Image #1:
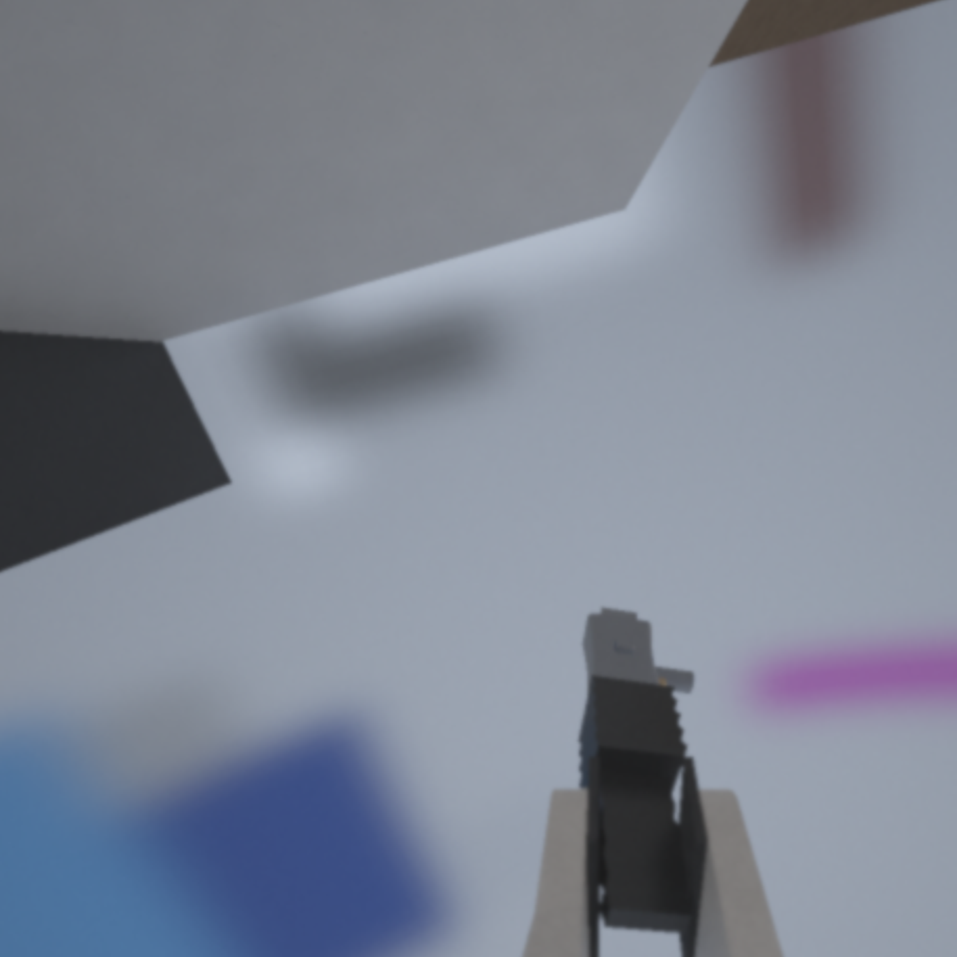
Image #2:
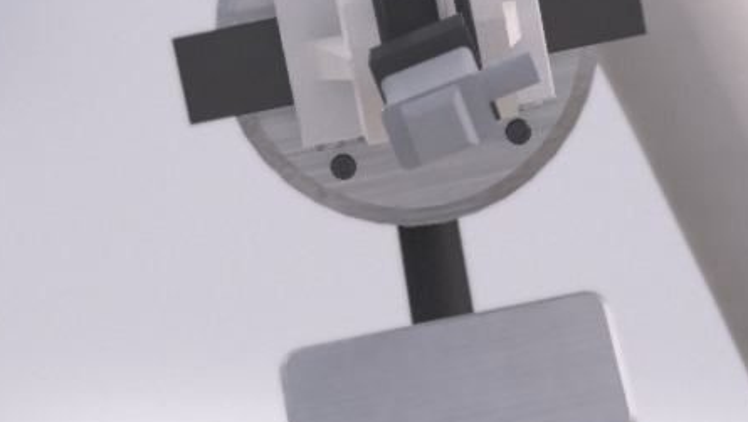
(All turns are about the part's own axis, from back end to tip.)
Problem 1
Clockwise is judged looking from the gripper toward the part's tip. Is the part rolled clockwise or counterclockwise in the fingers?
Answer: Clockwise

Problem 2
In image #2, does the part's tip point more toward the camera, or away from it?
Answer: Toward
